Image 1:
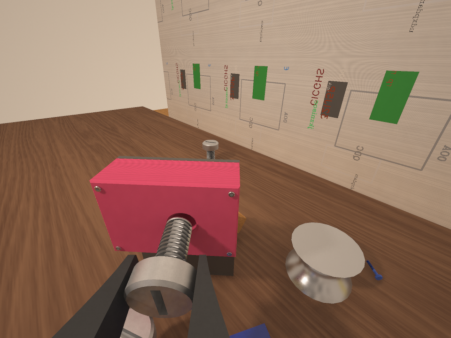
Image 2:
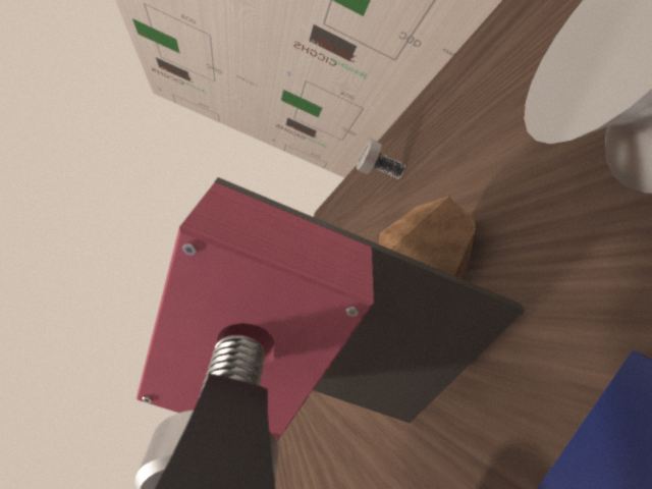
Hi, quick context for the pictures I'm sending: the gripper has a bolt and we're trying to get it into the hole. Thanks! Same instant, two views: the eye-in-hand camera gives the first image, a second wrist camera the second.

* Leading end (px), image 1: (179, 225)
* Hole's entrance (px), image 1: (182, 225)
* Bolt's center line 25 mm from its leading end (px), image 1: (171, 256)
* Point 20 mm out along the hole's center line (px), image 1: (175, 246)
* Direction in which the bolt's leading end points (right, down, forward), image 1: [0.00, -0.53, 0.85]
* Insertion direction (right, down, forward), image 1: [0.05, -0.47, 0.88]
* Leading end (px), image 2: (240, 351)
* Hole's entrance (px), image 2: (247, 345)
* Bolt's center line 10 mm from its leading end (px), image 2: (235, 372)
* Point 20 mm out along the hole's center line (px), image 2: (233, 389)
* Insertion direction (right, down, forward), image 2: [0.08, -0.55, 0.83]
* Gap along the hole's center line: 3 mm
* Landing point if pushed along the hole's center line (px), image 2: (242, 346)
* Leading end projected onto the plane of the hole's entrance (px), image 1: (180, 223)
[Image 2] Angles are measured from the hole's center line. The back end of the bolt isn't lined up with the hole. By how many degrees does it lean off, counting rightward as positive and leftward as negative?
+4°
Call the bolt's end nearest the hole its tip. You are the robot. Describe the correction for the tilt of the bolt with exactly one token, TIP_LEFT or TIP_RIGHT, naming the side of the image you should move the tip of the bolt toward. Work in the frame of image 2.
TIP_RIGHT
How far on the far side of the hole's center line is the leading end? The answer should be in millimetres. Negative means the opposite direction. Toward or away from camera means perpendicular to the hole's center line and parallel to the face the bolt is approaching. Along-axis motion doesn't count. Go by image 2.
1
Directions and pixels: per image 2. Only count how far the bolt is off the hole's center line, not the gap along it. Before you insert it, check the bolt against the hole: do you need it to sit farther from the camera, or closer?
Closer
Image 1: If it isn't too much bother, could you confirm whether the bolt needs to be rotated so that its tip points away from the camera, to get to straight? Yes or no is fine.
Yes
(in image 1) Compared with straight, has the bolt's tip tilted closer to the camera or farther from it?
Closer to the camera.
